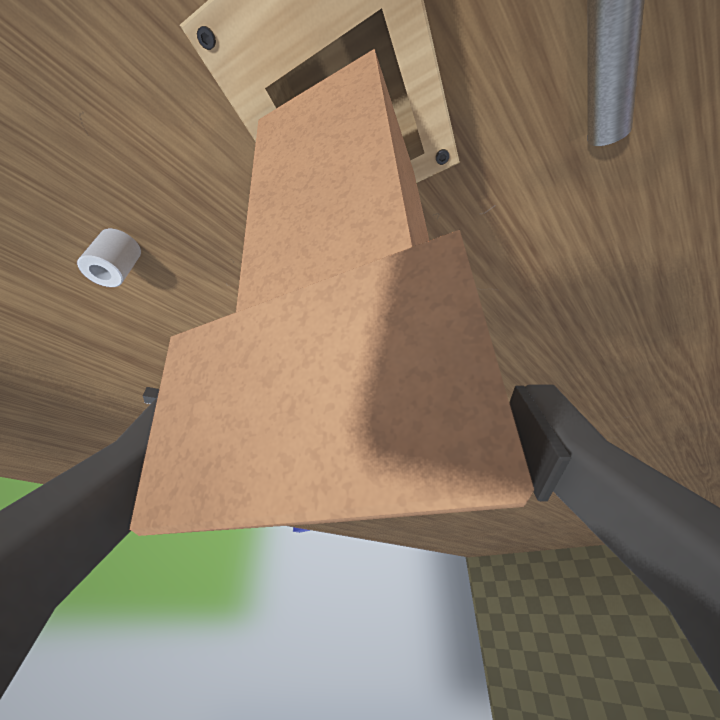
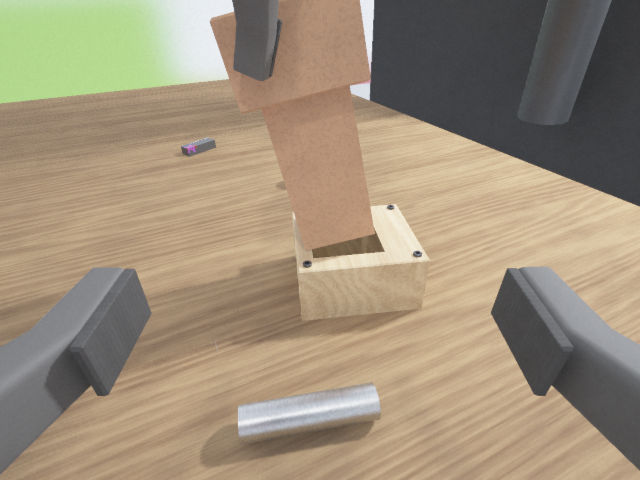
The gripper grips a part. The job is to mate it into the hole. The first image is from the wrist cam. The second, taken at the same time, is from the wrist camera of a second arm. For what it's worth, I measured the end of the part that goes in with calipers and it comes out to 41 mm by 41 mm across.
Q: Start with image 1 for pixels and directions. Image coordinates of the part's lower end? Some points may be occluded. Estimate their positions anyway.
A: [342, 148]
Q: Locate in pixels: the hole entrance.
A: [350, 123]
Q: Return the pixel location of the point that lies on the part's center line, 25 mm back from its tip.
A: [346, 195]
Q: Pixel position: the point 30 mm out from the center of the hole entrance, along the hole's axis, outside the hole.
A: [348, 159]
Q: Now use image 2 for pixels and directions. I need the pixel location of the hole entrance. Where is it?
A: [343, 235]
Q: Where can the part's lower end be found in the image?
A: [335, 224]
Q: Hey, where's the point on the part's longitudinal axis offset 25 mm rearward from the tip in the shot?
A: [327, 188]
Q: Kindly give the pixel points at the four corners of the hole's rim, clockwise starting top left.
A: [307, 220], [368, 215], [385, 251], [313, 258]
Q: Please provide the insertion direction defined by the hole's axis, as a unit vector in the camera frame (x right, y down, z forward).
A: [0.03, 0.83, 0.56]
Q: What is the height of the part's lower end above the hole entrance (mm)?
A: 5.5
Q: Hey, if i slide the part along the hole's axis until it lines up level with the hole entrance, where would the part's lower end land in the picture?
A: [335, 231]
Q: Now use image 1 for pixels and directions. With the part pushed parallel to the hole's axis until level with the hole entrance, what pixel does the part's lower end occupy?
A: [343, 141]
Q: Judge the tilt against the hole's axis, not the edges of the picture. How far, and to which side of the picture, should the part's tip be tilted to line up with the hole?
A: 5° to the right
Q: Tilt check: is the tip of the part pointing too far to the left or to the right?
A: left
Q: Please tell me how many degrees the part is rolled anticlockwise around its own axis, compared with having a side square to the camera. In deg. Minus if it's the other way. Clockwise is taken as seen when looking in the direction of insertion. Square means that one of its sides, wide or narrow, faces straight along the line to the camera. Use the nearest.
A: 22
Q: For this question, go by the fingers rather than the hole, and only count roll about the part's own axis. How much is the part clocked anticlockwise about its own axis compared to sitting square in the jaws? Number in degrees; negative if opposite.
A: 24
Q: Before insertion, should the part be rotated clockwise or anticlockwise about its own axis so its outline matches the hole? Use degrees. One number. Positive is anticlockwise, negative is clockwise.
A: 1
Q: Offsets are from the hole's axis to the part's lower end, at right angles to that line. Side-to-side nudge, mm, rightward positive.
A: 2.0 mm
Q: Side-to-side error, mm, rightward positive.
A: -2.0 mm
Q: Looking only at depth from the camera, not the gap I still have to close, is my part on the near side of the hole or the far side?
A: It's on the far side.
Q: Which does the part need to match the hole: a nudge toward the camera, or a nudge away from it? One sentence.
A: It needs a nudge toward the camera.
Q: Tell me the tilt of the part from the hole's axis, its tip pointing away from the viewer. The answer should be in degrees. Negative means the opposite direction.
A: -10
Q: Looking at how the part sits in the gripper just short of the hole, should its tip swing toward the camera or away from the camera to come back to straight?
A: Its tip should swing 10° away from the camera.
